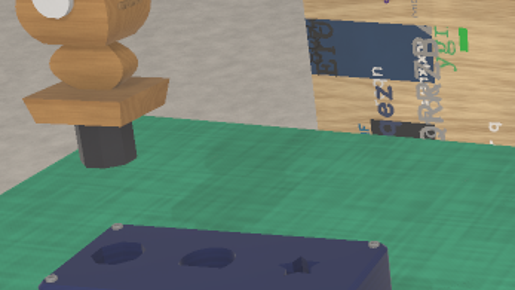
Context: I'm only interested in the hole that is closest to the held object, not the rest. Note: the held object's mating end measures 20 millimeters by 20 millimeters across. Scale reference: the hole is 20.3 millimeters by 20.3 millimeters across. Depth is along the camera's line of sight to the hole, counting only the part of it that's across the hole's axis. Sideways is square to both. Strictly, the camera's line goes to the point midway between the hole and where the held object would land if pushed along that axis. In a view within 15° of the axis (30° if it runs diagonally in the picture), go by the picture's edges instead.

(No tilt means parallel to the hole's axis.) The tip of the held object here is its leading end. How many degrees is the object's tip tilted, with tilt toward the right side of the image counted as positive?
-2°
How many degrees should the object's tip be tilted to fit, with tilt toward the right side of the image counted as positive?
2°
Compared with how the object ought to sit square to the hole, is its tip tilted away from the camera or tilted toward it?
Toward it
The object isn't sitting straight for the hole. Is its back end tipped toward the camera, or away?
Away
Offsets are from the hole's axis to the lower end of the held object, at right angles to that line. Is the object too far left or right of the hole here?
right
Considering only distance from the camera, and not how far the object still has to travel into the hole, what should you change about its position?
Move it farther from the camera
